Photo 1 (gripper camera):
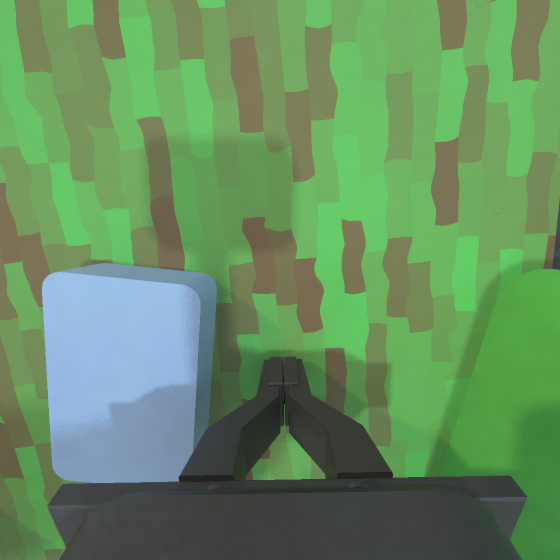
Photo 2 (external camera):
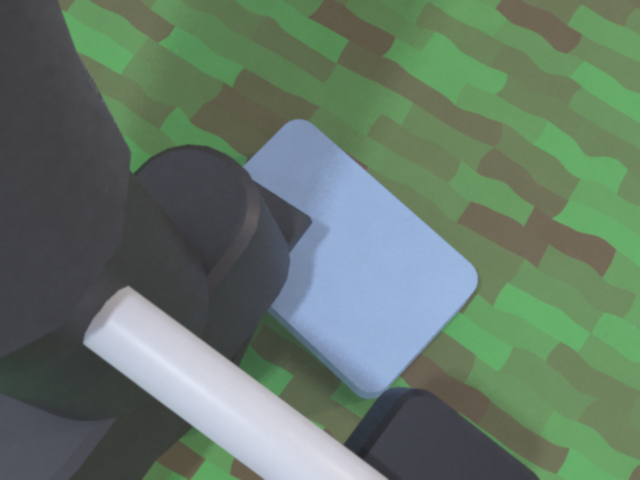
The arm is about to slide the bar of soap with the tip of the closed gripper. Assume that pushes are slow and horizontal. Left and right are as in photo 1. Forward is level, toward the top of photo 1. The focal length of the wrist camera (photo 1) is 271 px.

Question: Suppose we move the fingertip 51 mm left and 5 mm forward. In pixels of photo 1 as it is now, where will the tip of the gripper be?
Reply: (171, 366)

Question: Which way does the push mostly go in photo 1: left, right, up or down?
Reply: left

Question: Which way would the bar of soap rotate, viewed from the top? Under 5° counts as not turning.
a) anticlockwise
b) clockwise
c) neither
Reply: c
